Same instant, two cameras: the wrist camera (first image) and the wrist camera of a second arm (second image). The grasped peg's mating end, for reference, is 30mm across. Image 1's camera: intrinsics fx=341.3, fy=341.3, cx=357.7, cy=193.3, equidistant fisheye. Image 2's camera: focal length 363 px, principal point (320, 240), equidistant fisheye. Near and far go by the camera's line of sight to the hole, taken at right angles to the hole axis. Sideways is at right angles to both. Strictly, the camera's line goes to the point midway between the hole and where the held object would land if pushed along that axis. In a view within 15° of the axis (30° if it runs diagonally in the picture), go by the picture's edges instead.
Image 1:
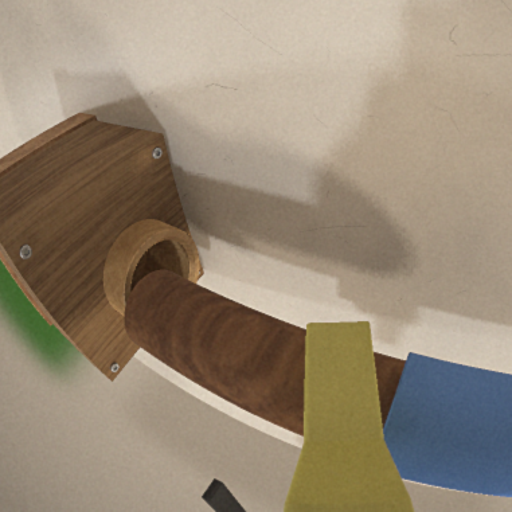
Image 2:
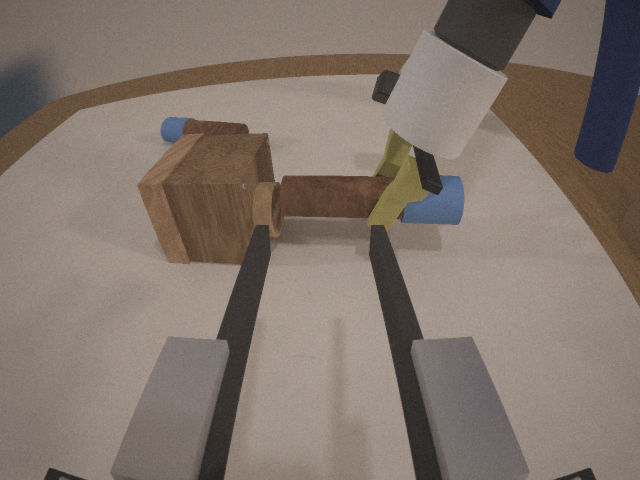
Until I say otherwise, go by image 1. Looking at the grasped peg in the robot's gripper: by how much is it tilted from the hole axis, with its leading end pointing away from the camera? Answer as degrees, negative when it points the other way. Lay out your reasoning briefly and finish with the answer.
If it were straight, the grasped peg would be seen about 50° from end-on
It's seen about 49° from end-on
Its rear end leans 50 - 49 = 1° nearer to the camera, so its leading end points further from the camera
Final answer: 1
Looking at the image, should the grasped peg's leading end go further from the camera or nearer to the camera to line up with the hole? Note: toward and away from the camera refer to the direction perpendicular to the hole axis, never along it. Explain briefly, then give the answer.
Image 1: leading end at (155, 309), hole at (165, 281)
Image 2: leading end at (284, 195), hole at (278, 209)
Let g be the gap along the axis, d the offset away from image 1's camera, and s the offset downward in image 1
s ≈ 11.1 mm
In image 1 it looks 1.0 mm out along the axis: 0.76 g + 0.65 d - 0.03 s = 1.0
In image 2 it looks 4.6 mm out along the axis: 0.97 g - 0.12 d - 0.21 s = 4.6
Solving: g = 6.5 mm, d = -5.5 mm
Final answer: Further
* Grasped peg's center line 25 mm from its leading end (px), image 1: (207, 338)
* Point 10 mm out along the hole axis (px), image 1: (183, 290)
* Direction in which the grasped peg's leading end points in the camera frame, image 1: [-0.94, -0.21, 0.26]
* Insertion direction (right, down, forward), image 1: [-0.94, -0.22, 0.25]
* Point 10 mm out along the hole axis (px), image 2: (290, 210)
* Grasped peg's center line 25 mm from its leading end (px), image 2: (318, 196)
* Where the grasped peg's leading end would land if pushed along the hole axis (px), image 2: (276, 195)
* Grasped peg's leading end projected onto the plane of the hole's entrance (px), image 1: (144, 301)
